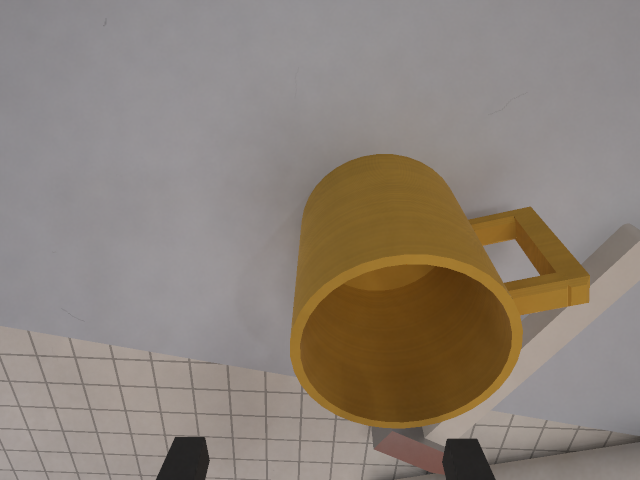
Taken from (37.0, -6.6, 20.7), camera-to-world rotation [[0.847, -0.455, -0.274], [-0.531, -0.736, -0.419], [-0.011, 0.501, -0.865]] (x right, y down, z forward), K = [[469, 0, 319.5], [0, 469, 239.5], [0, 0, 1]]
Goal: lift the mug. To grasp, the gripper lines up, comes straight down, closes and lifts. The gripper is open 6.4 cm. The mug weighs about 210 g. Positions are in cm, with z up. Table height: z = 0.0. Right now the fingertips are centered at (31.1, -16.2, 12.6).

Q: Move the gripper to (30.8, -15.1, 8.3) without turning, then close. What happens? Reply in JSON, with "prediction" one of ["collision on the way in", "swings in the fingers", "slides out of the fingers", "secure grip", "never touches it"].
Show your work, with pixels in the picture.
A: Open fingertips: (207, 325) and (395, 325)
Their height above the table: 8.3 cm
Way in: clear.
The fingers overlap it by 0.4 cm from their tips.
Width at the pads: 0.5 cm
Once gripped, the pads press on it head-on.
Weight: about 210 g
Center of mass: (401, 267), 4.3 cm horizontally from the middle of where it's gripped
The pads can hold that.
Answer: {"prediction": "secure grip"}

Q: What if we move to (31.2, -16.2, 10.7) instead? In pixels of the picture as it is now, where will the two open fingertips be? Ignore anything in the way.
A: (223, 395) and (434, 396)

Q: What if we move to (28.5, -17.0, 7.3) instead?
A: (199, 363) and (363, 364)

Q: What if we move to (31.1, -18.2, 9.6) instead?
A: (263, 404) and (450, 405)
